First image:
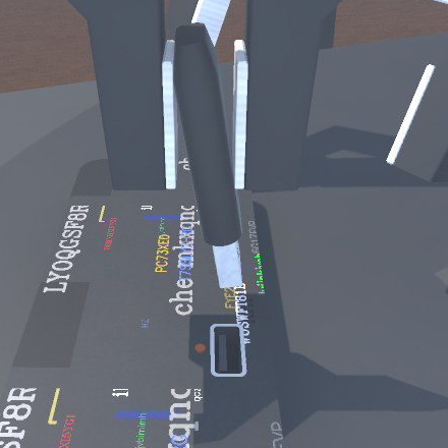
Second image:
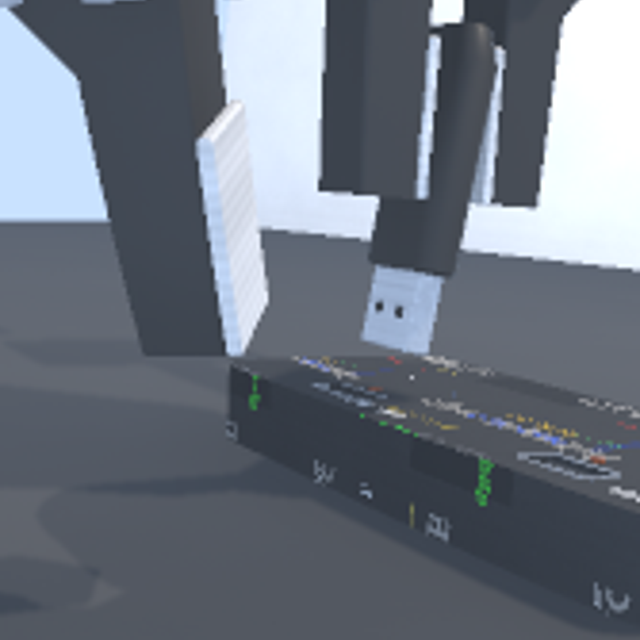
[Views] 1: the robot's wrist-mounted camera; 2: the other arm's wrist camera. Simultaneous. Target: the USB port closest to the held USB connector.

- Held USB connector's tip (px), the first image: (230, 269)
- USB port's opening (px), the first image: (227, 349)
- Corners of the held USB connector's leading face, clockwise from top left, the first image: (218, 253), (239, 250), (242, 286), (220, 289)
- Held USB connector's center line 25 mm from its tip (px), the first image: (212, 164)
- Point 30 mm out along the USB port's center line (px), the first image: (230, 220)
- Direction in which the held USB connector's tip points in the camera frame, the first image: [0.16, 0.87, 0.47]
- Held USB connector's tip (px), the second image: (393, 347)
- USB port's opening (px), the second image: (348, 391)
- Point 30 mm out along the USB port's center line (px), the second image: (361, 207)
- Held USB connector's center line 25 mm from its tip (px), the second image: (426, 187)
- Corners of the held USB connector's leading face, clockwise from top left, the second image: (360, 340), (383, 344), (428, 355), (404, 352)
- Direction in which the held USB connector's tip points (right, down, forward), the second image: [-0.20, 0.98, -0.01]
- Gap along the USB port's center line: 9 mm
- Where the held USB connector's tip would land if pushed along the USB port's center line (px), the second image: (389, 407)
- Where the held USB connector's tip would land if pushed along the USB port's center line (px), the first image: (229, 304)

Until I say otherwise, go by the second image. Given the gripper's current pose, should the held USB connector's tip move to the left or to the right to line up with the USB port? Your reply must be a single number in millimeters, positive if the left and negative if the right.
7

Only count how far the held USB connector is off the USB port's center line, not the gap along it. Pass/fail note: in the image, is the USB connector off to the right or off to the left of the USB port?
Off to the right

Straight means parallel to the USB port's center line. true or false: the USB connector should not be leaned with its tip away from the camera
false

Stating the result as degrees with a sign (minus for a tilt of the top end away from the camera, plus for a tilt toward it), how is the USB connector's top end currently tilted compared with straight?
-5.1°

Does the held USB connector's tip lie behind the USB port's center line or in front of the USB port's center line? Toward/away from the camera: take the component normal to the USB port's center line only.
In front

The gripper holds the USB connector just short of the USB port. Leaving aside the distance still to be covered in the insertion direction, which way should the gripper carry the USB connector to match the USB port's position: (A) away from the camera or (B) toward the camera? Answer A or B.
A

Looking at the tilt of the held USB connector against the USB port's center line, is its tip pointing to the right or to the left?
Left

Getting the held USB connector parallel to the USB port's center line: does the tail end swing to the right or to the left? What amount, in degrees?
7.2° left

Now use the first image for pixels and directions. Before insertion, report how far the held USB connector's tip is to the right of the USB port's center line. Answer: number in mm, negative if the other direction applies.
0
